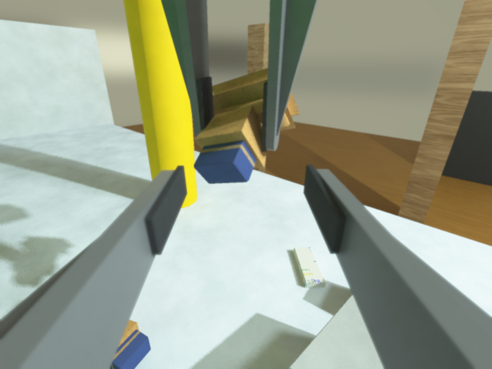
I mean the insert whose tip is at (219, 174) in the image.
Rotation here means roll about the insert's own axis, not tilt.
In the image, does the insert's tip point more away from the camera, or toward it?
Toward
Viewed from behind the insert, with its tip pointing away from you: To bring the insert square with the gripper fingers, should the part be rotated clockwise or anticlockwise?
Anticlockwise
